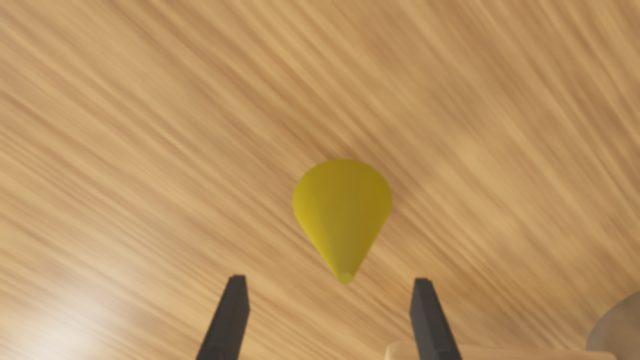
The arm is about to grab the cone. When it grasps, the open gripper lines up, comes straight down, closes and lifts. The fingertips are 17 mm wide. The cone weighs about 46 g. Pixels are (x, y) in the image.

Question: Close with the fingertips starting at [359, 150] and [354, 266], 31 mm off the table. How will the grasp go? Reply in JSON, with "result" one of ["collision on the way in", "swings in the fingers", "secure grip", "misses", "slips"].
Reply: {"result": "secure grip"}
